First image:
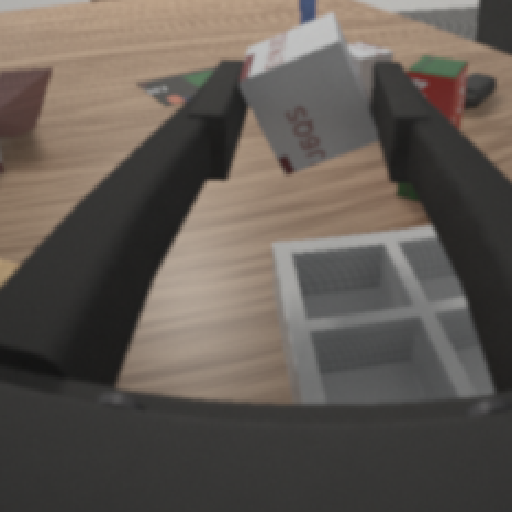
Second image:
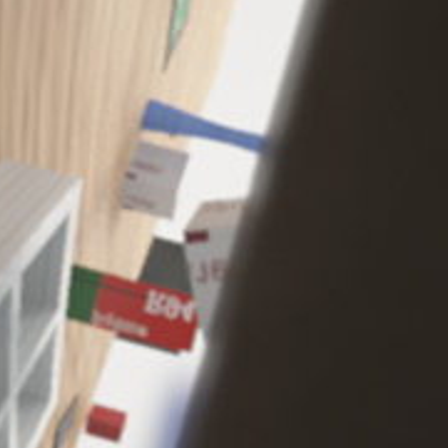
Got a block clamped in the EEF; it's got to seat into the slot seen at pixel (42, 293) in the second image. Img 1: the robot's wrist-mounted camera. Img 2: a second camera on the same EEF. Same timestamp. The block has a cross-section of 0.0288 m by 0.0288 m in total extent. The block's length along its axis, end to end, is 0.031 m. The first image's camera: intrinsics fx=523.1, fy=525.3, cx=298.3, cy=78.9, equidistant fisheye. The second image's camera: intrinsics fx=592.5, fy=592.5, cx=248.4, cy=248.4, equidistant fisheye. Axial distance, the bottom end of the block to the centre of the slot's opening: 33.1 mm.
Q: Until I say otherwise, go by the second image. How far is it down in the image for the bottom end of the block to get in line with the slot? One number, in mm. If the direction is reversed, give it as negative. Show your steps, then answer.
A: Leading end at (201, 267), slot at (42, 293)
Gap along the axis ≈ 33.1 mm
Pushed straight in, it lands at (81, 234)
Its miss has a component of 66.9 px up in the image
Scale that way ≈ 4.08 px/mm
Offset = 66.9 / 4.08 = 16.4 mm
Final answer: 16.4
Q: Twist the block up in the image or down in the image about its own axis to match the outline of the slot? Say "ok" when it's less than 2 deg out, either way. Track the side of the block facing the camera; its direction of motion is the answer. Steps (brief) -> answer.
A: Across its leading end, its midline runs from (192, 214) to (210, 317)
Matched to the slot, that would run from (190, 218) to (211, 313)
So it's rolled about 10° up in the image
Final answer: Down
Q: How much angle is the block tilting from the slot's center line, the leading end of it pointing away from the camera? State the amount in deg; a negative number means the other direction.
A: 13
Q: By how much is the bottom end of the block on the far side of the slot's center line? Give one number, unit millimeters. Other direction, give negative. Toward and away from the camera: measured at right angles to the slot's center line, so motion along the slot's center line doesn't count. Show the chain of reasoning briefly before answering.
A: The second image: leading end at (201, 267), slot at (42, 293)
The first image: leading end at (330, 134), slot at (349, 278)
Let g be the gap along the axis, d the offset away from the second image's camera, and s the offset downward in the second image
s ≈ -16.4 mm
In the second image it looks 37.4 mm out along the axis: 0.97 g + 0.25 d + 0.02 s = 37.4
In the first image it looks 42.5 mm out along the axis: 0.76 g + 0.61 d - 0.2 s = 42.5
Solving: g = 32.9 mm, d = 23.3 mm
Final answer: 23.3
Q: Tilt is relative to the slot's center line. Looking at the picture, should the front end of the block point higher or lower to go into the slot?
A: higher
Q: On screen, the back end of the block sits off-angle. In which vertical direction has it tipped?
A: Up
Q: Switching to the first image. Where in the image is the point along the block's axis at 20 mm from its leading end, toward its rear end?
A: (304, 78)
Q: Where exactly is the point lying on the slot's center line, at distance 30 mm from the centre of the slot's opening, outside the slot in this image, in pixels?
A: (355, 189)
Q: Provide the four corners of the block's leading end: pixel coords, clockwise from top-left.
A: (288, 129), (369, 98), (381, 140), (285, 176)
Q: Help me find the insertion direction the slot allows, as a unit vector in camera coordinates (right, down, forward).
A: [0.00, 0.95, 0.32]
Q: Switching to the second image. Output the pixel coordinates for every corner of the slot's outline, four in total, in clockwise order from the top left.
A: (70, 209), (59, 309), (16, 382), (21, 272)
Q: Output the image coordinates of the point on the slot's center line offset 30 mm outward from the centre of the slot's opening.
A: (169, 330)
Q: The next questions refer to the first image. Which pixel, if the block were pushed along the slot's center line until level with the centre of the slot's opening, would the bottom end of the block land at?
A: (327, 225)
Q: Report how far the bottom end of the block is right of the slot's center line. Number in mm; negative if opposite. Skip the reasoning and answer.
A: -7.6
